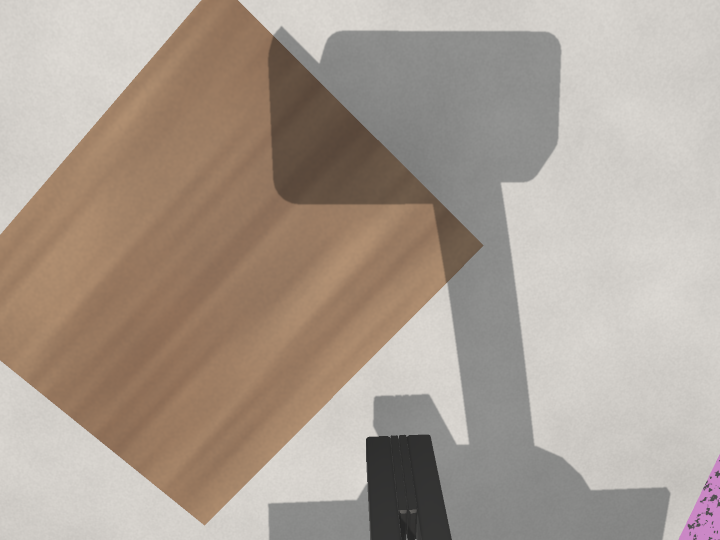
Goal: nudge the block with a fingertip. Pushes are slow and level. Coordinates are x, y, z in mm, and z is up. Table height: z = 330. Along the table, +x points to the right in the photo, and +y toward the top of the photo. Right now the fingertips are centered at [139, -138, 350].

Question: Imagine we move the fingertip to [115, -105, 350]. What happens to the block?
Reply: It slides along with almost no turn.
